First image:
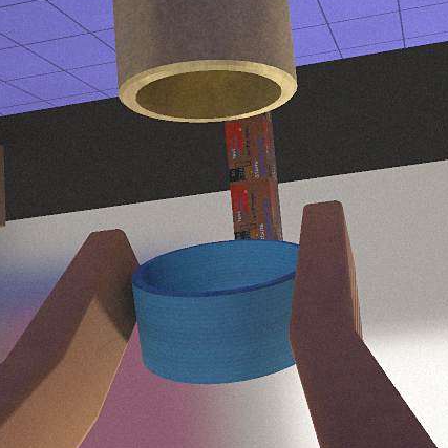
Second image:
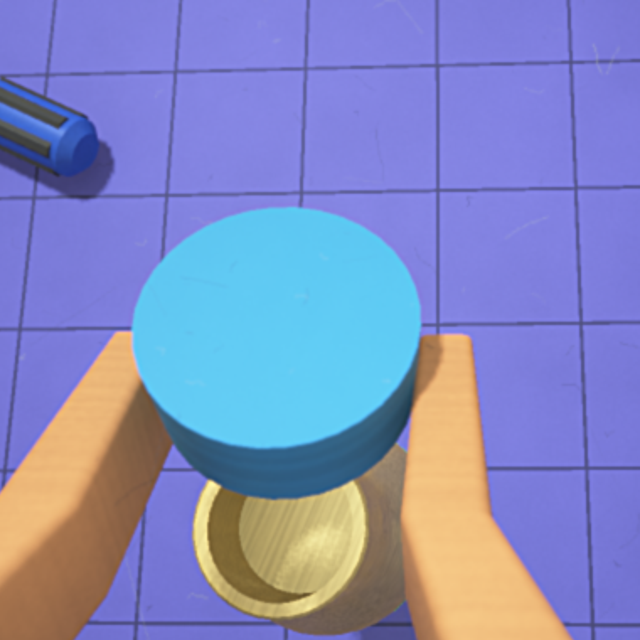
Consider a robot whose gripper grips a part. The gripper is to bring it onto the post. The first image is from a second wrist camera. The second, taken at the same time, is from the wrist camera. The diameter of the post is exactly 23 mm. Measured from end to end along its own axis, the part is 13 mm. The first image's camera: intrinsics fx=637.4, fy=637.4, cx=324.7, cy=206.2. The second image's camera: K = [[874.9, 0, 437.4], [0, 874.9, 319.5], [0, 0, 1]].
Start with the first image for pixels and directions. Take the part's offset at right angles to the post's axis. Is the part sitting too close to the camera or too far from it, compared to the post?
Too far
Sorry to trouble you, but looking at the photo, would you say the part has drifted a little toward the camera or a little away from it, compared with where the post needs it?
away
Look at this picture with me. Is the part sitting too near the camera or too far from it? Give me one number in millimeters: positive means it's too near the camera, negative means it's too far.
-16.5 mm
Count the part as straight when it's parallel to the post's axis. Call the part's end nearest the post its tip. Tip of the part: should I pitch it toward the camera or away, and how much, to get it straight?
Away, 21°
